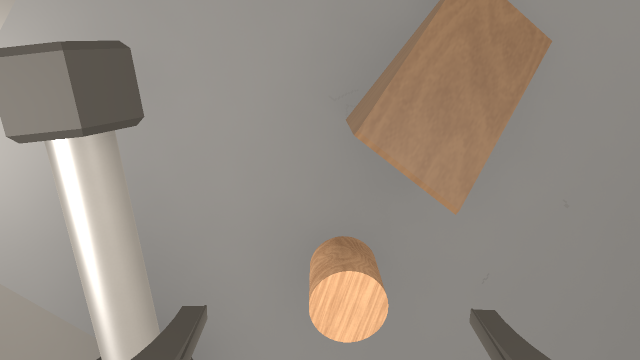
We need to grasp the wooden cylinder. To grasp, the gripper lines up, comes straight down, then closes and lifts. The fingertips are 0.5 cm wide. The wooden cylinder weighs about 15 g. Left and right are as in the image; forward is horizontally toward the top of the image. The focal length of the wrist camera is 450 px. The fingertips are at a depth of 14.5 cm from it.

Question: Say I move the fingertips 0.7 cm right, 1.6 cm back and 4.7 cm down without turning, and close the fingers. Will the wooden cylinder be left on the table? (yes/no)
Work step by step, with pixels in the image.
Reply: Open fingertips: [250, 286] and [446, 289]
Their height above the table: 1.3 cm
Way in: clear.
The fingers overlap it by 2.2 cm from their tips.
Width at the pads: 3.0 cm
Once gripped, the pads press on it head-on.
Weight: about 15 g
Center of mass: [345, 285], 0.3 cm horizontally from the middle of where it's gripped
The pads can hold that.
Answer: no

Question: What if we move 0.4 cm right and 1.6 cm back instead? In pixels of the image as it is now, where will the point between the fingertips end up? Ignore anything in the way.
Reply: [350, 357]

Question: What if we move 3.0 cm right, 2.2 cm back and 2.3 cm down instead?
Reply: [412, 333]
